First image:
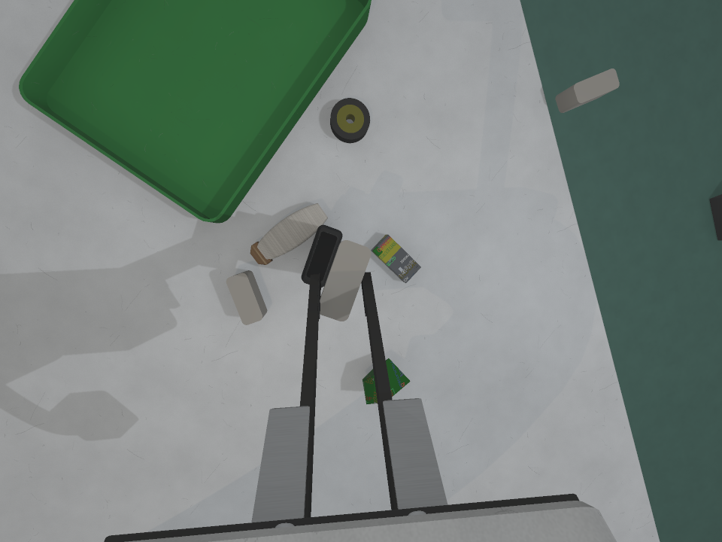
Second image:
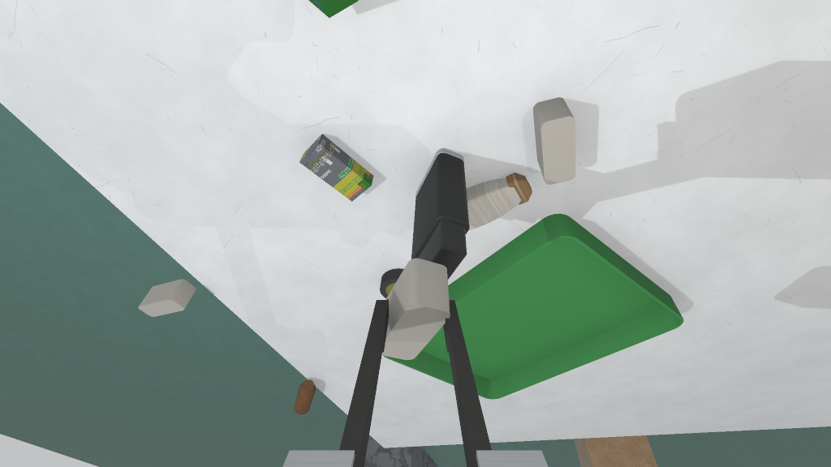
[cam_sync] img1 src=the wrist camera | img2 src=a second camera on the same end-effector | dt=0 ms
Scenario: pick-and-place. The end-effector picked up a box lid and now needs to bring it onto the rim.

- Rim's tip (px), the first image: (321, 257)
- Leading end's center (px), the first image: (343, 276)
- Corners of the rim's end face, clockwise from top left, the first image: (321, 226), (341, 233), (322, 288), (302, 282)
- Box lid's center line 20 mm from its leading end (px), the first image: (344, 280)
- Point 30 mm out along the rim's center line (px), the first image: (321, 260)
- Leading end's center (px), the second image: (412, 289)
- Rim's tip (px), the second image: (438, 272)
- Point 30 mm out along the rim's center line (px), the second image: (438, 319)
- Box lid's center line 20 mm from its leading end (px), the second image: (411, 325)
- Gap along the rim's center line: 0.021 m
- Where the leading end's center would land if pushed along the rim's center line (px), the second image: (414, 257)
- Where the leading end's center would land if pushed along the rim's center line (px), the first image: (341, 273)
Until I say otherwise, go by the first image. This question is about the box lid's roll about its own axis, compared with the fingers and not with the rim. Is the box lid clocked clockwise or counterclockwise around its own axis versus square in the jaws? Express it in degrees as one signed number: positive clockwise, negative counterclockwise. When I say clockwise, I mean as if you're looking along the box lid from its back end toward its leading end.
22
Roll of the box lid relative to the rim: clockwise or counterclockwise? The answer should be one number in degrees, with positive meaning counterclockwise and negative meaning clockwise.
0
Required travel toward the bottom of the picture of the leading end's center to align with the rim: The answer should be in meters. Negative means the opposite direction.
-0.011
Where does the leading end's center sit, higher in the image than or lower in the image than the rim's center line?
Lower
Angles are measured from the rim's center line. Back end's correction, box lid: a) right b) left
a
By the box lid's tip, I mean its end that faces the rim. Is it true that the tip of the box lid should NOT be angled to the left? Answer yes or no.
no
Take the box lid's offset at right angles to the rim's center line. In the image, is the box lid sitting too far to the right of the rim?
Yes
